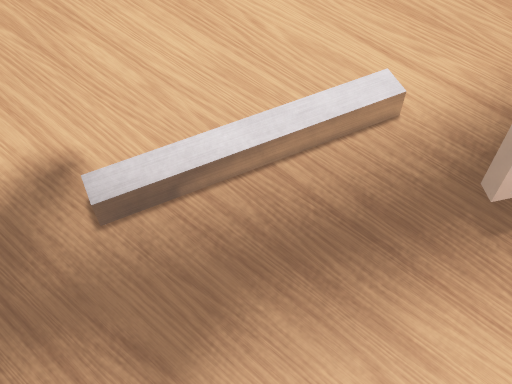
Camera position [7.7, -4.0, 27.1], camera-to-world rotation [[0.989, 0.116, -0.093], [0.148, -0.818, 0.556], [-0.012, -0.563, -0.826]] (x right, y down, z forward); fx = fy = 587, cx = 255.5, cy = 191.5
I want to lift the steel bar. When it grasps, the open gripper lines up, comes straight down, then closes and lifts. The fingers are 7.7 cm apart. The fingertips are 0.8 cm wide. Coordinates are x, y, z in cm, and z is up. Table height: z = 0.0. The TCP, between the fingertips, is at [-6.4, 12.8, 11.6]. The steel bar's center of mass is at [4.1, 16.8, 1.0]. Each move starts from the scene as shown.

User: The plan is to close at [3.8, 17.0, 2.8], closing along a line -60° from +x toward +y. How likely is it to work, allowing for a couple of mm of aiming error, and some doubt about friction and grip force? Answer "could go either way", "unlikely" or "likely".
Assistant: unlikely

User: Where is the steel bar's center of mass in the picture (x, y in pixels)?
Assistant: [251, 143]

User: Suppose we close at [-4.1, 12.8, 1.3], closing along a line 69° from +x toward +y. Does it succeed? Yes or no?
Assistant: No

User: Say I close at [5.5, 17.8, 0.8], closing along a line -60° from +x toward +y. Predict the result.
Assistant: It's held firmly, and lifts cleanly.

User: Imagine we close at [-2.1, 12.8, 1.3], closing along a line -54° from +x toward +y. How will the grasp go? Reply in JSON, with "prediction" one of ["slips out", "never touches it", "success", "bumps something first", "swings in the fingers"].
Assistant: {"prediction": "swings in the fingers"}

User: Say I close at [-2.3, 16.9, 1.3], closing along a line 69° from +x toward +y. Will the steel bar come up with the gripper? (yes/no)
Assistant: no

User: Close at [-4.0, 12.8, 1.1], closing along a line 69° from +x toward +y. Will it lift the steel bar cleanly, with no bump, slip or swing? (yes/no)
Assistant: no
